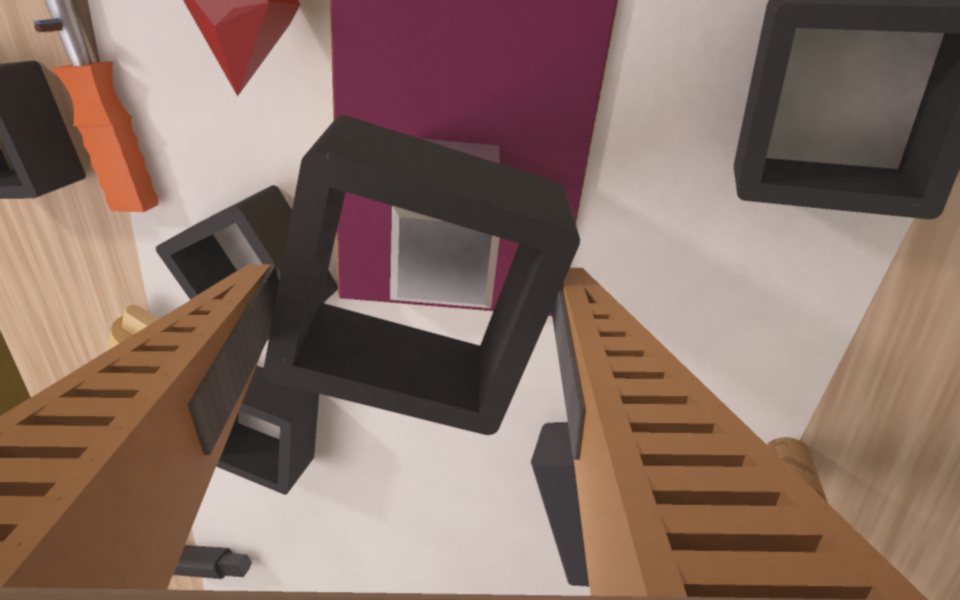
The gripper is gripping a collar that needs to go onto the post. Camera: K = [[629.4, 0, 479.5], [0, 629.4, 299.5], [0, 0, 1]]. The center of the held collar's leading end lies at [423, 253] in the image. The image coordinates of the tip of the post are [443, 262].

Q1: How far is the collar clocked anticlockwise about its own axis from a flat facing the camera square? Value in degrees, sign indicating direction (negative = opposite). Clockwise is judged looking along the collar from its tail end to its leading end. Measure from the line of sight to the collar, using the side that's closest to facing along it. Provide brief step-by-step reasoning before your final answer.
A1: Across its leading end, its midline runs from [313, 221] to [528, 284]
Square to the camera, that would run from [311, 230] to [531, 275]
So it's rolled about 5° clockwise
So: -5

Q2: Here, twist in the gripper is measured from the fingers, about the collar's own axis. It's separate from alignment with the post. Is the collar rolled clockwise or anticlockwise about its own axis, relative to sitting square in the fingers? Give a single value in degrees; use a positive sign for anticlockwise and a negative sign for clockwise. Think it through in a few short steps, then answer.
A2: Across its leading end, its midline runs from [313, 221] to [528, 284]
Square in the fingers, that would run from [312, 252] to [534, 254]
So it's rolled about 17° clockwise
So: -17

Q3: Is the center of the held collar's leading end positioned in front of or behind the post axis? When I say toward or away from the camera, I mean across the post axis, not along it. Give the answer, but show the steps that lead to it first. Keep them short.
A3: Leading end at [423, 253], post at [443, 262]
Gap along the axis ≈ 11.4 mm
Pushed straight on, it lands at [428, 225]
Its miss has a component of 34.2 px toward the viewer
Scale that way ≈ 4.73 px/mm
Offset = 34.2 / 4.73 = 7.2 mm
So: In front

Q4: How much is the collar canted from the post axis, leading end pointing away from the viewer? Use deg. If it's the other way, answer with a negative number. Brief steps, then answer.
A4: If it were straight, the collar would be seen about 28° from end-on
It's seen about 26° from end-on
Its tail end leans 28 - 26 = 2° toward the viewer, so its leading end points away from the viewer
So: 2

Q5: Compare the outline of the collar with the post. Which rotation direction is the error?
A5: Clockwise
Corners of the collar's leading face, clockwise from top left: [335, 111], [568, 184], [494, 368], [294, 314]
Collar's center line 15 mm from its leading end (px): [414, 297]
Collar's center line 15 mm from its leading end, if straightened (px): [414, 299]
